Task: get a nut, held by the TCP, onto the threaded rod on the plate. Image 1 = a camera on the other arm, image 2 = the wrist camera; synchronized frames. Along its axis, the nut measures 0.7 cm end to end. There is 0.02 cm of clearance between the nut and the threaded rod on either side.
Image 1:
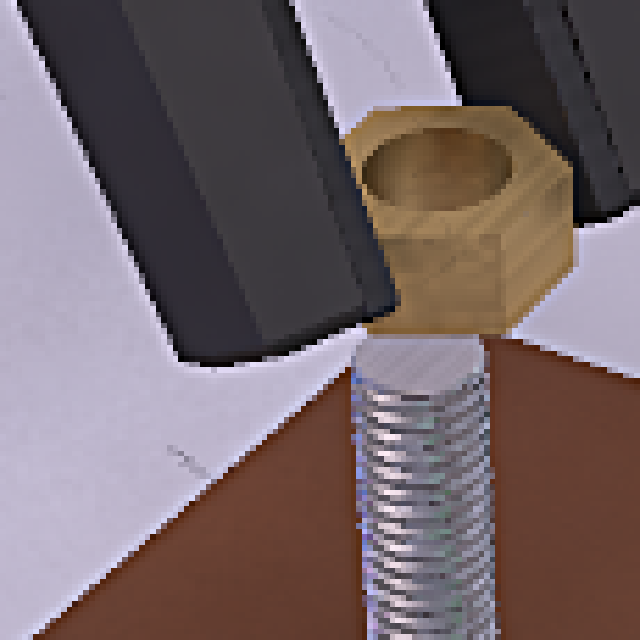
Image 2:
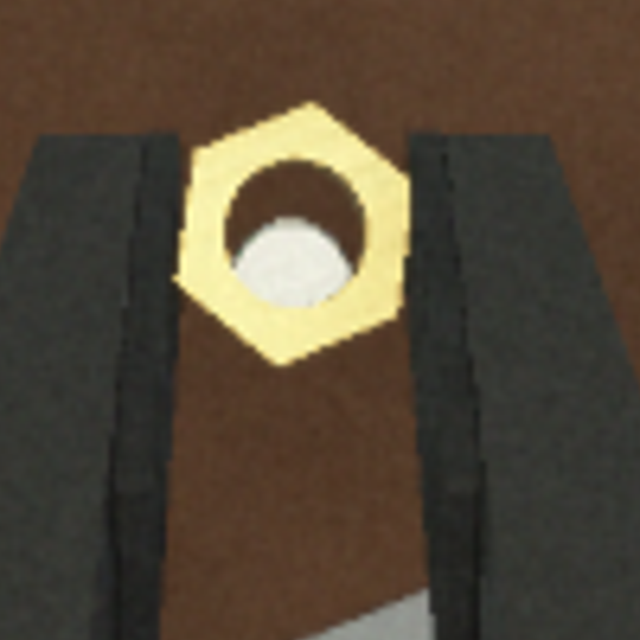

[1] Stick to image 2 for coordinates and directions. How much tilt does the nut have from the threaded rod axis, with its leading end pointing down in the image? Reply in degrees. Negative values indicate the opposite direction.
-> 2
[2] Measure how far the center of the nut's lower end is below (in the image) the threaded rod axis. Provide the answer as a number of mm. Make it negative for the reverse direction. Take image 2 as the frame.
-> -3.0
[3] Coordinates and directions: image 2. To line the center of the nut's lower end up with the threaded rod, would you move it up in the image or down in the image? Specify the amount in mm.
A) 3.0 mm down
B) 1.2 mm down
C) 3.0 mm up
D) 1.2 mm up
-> A
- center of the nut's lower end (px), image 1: (443, 271)
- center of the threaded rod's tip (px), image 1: (418, 354)
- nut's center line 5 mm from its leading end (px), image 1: (439, 196)
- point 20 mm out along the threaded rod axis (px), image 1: (402, 47)
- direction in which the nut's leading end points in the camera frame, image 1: [0.04, 0.88, 0.47]
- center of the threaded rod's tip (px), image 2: (290, 285)
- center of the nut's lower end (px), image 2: (291, 235)
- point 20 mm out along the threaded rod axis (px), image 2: (291, 293)
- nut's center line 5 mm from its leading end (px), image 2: (294, 233)
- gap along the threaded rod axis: 7.1 mm
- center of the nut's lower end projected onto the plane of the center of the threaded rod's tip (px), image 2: (291, 235)
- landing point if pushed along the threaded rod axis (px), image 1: (448, 378)
